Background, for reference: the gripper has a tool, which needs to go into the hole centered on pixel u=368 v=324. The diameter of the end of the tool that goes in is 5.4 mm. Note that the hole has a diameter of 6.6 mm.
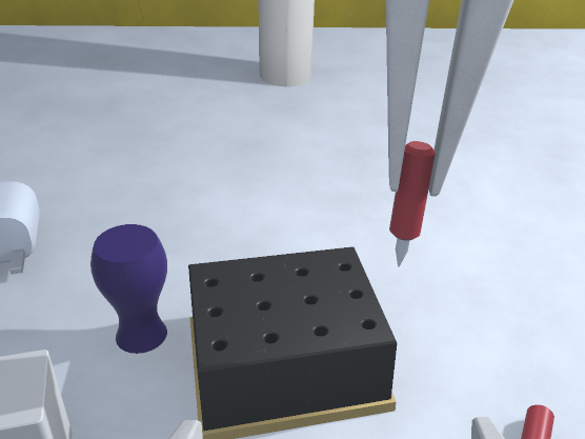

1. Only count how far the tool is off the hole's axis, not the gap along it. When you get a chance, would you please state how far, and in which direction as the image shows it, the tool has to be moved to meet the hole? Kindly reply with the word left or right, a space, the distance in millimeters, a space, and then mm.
left 11 mm

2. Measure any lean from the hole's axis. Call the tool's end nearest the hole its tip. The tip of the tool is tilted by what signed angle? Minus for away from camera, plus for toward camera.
+5°

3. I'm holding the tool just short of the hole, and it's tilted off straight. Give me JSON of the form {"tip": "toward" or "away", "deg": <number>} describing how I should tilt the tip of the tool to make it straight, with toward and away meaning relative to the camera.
{"tip": "away", "deg": 5}

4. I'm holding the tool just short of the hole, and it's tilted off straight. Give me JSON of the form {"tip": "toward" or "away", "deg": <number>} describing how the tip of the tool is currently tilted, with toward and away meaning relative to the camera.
{"tip": "toward", "deg": 5}

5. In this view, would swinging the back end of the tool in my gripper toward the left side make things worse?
No

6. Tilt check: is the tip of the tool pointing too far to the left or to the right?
left

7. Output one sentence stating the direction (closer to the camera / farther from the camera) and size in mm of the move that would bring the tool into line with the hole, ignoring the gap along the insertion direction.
Move it 8 mm farther from the camera.

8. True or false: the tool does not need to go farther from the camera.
False
